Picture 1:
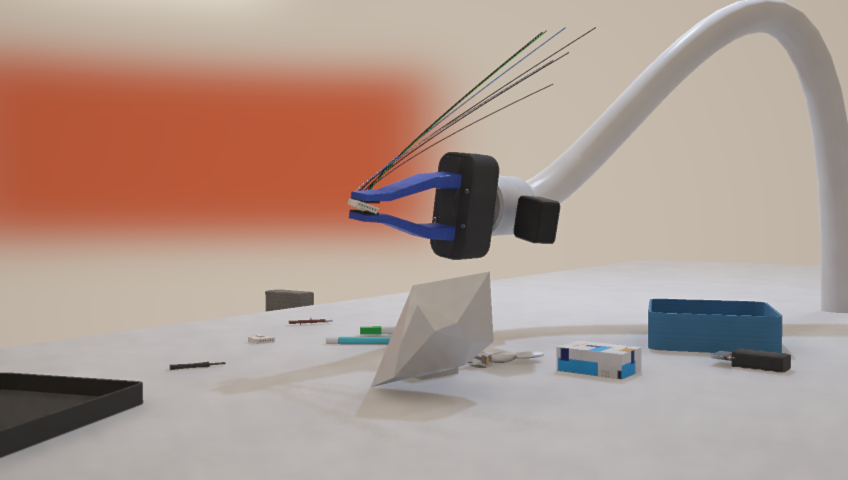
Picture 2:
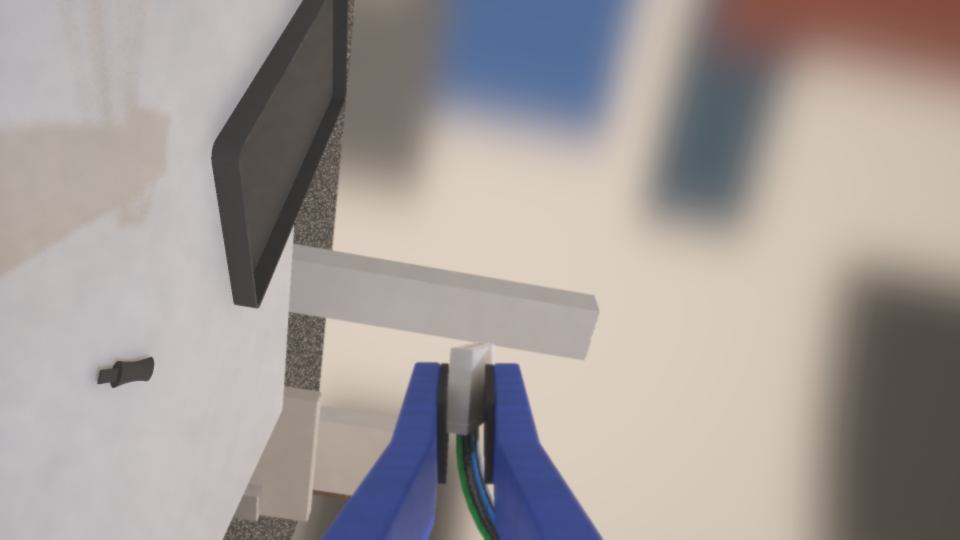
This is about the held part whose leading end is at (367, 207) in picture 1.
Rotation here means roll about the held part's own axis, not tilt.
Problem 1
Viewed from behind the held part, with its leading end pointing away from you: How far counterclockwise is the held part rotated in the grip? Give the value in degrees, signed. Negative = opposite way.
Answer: +15.4
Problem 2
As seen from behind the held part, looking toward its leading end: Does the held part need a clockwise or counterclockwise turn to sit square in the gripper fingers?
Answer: Clockwise
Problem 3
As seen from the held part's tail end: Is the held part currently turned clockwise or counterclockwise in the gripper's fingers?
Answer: Counterclockwise
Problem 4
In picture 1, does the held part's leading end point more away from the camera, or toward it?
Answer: Toward
